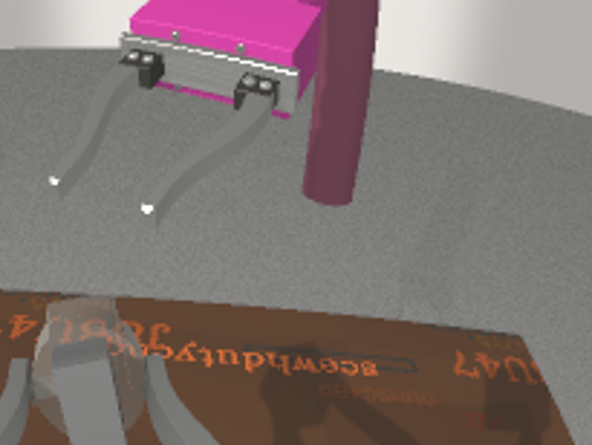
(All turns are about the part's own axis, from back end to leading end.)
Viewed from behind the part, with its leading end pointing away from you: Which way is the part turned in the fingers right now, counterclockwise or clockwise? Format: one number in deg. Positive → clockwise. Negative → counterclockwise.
-10.1
